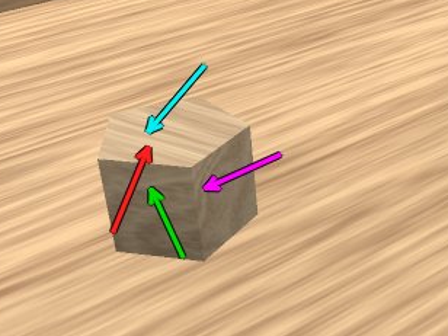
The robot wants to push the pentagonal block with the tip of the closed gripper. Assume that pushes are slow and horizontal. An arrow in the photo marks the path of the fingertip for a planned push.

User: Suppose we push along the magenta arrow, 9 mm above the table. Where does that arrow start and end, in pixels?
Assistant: From [279, 155] to [205, 188]

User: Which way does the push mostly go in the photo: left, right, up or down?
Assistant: left

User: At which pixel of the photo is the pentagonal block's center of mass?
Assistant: [176, 176]

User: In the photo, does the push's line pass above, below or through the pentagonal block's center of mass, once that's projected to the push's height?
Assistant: Through it

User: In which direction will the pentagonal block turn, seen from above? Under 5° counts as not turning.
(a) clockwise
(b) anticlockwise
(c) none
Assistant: c
